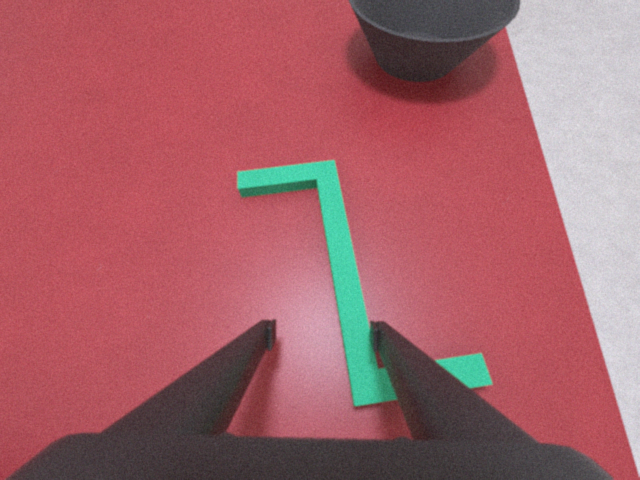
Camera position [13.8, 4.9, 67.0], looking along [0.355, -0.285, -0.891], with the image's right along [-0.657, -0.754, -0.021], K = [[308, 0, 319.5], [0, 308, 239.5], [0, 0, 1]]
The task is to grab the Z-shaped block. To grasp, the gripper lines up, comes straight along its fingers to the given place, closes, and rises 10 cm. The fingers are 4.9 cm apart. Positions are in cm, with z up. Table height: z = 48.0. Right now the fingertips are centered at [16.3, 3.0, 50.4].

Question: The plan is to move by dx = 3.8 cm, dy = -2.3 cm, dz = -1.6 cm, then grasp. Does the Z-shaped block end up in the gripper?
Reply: No
